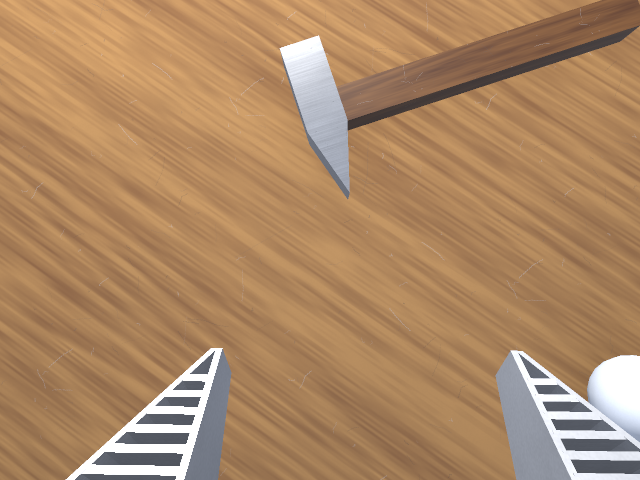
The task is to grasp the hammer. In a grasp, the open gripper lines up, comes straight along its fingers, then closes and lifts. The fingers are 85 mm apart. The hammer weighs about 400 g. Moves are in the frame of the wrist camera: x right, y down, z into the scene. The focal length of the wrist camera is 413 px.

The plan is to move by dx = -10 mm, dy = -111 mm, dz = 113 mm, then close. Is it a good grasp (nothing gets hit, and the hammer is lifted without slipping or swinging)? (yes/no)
yes

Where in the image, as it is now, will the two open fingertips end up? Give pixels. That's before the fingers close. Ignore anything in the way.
(254, 114) and (399, 113)

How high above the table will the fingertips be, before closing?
26 mm

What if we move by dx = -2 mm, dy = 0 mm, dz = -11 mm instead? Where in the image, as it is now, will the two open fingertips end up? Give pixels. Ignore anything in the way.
(212, 372) and (514, 375)

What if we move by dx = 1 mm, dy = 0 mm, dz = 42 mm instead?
(253, 331) and (460, 332)
